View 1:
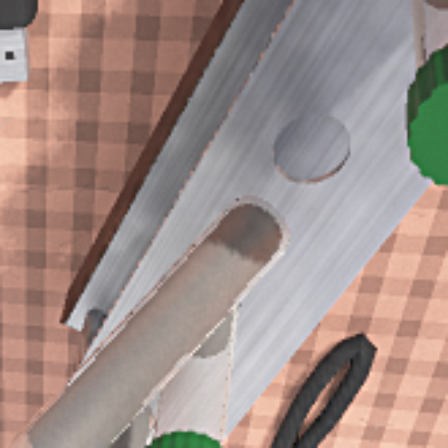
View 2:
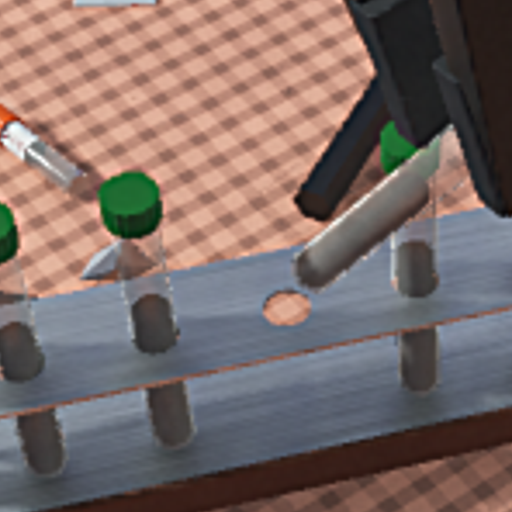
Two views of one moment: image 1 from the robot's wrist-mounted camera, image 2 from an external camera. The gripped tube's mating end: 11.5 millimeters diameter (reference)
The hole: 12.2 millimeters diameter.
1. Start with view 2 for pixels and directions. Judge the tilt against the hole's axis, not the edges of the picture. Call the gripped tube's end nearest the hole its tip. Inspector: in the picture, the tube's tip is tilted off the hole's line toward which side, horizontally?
Left
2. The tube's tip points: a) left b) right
a
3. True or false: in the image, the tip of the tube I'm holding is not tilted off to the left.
False
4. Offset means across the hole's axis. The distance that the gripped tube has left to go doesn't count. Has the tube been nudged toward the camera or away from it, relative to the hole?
Toward it
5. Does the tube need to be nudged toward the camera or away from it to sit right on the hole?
Away from it
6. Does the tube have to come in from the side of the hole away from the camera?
No
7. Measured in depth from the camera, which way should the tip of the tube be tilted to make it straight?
Toward the camera
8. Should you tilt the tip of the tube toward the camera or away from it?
toward
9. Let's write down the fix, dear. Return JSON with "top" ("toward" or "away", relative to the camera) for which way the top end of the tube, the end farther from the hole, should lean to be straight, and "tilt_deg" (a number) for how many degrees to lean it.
{"top": "away", "tilt_deg": 20}
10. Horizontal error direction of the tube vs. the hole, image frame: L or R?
R
